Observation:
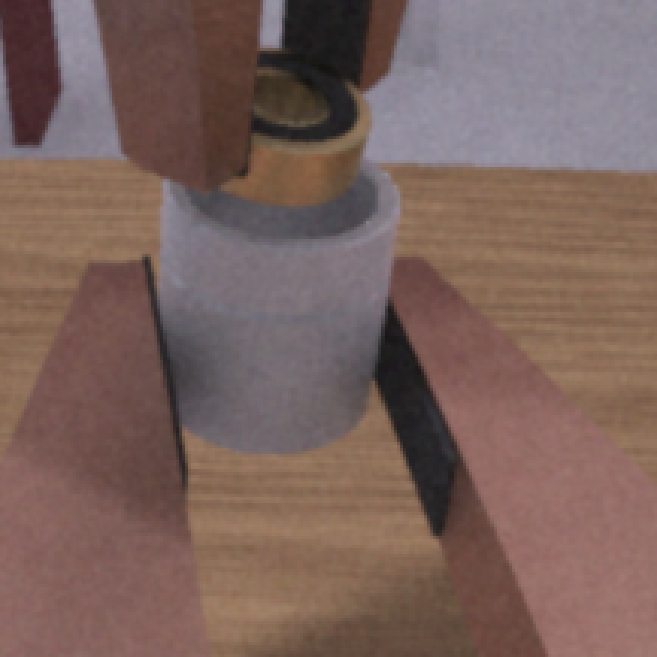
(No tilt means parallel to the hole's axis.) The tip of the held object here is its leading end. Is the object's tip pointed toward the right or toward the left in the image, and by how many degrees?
Toward the left, 9°
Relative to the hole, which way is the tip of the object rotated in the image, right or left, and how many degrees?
Left, 9 degrees
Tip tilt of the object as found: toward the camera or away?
As found, the tip is tilted 5° away from the camera.
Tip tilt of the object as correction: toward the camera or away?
As correction, the tip should be tilted 5° toward the camera.
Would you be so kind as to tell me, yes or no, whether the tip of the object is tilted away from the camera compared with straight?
Yes
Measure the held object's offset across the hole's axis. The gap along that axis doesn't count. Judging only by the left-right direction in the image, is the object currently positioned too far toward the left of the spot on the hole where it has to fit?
Yes
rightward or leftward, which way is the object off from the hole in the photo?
leftward
